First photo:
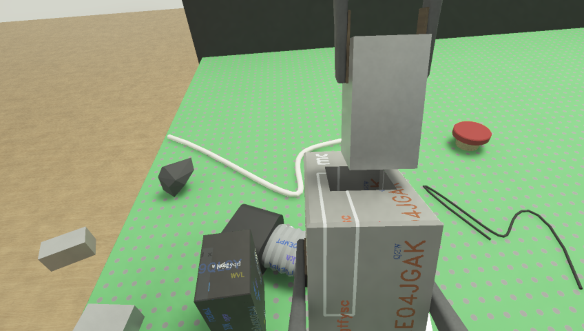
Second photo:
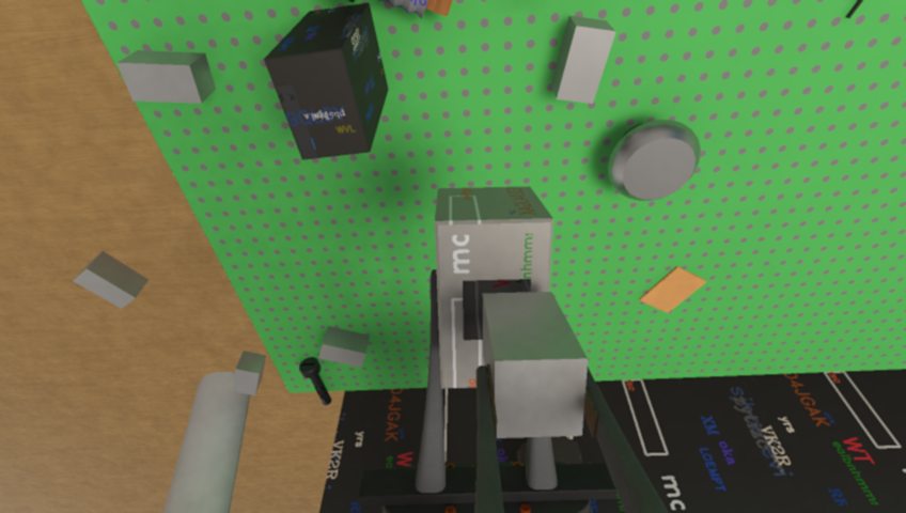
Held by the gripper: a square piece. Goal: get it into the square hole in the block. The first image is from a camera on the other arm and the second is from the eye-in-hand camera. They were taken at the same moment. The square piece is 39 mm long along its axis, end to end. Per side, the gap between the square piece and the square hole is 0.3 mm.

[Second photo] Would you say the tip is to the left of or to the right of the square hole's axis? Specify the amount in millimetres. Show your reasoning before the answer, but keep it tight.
Tip at [516, 323], square hole at [496, 310]
Gap along the axis ≈ 7.2 mm
Pushed straight in, it lands at [513, 313]
Its miss has a component of 16.2 px right
Scale that way ≈ 3.05 px/mm
Offset = 16.2 / 3.05 = 5.3 mm
So: 5.3 mm right

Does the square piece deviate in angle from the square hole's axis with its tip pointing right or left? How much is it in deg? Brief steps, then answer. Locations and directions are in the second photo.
Tip at [516, 323]
30 mm back along its center line: [532, 377]
If it were straight, that would be at [532, 381]
The difference has a component of 1.5 px right
At about 3.94 px/mm, that's 1.5 / 3.94 = 0.4 mm
Its back end leans asin(0.4 / 30) = 1° that way, so its tip points left
So: 1° left

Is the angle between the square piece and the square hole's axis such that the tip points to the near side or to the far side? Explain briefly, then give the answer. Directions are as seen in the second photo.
Tip at [516, 323]
30 mm back along its center line: [532, 377]
If it were straight, that would be at [532, 381]
The difference has a component of 4.0 px to the near side
At about 3.27 px/mm, that's 4.0 / 3.27 = 1.2 mm
Its back end leans asin(1.2 / 30) = 2° that way, so its tip points to the far side
So: far side

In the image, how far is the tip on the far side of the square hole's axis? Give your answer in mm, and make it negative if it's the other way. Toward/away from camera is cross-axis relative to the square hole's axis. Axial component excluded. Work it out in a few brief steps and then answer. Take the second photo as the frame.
The second photo: tip at [516, 323], square hole at [496, 310]
The first photo: tip at [375, 159], square hole at [357, 177]
Let g be the gap along the axis, d the offset away from the second photo's camera, and s the offset to the right in the second photo
s ≈ 5.3 mm
In the second photo it looks 5.3 mm out along the axis: 0.47 g + 0.88 d - 0.03 s = 5.3
In the first photo it looks 6.6 mm out along the axis: 0.92 g - 0.36 d + 0.16 s = 6.6
Solving: g = 7.2 mm, d = 2.4 mm
So: 2.4
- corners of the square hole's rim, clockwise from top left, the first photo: [324, 166], [380, 165], [397, 189], [330, 191]
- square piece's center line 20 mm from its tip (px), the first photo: [378, 101]
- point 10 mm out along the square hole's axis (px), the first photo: [358, 150]
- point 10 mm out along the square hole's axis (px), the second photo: [499, 325]
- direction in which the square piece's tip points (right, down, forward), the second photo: [-0.02, -0.32, 0.95]
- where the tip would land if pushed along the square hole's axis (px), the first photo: [374, 177]

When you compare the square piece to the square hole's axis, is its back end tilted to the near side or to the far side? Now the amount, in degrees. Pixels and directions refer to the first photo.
2° to the far side
